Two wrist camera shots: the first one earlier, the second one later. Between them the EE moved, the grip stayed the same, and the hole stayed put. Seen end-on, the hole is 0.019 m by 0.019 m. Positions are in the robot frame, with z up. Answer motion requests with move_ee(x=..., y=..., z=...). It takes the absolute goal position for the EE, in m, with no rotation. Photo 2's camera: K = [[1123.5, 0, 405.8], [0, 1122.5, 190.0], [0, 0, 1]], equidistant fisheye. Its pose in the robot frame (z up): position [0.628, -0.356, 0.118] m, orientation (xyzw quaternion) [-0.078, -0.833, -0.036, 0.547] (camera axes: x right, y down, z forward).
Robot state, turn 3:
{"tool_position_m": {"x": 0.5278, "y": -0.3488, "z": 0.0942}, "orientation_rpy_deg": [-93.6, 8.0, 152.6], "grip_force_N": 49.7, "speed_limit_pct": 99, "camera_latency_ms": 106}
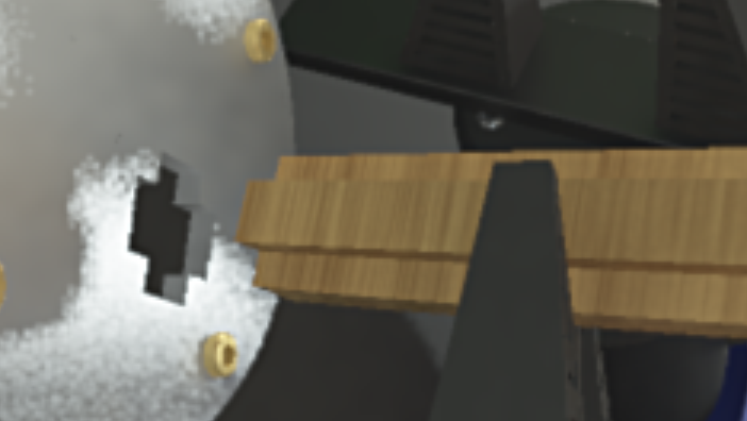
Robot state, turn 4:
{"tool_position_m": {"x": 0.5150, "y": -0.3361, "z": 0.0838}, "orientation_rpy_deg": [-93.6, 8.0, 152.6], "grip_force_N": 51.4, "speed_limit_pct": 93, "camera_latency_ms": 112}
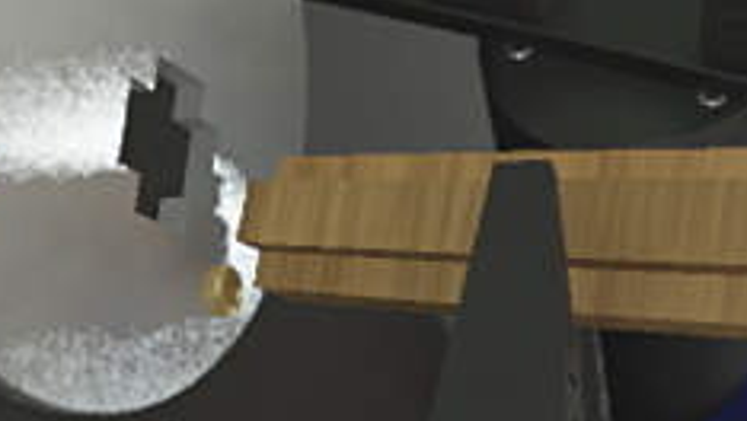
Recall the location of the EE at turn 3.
{"x": 0.5278, "y": -0.3488, "z": 0.0942}
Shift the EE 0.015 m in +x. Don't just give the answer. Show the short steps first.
Now at {"x": 0.5150, "y": -0.3361, "z": 0.0838}
Move by {"x": 0.0150, "y": 0.0000, "z": 0.0000}
x: 0.5150 + 0.0150 = 0.5300
y: -0.3361 + 0.0000 = -0.3361
z: 0.0838 + 0.0000 = 0.0838
So: move_ee(x=0.5300, y=-0.3361, z=0.0838)
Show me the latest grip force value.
51.4 N
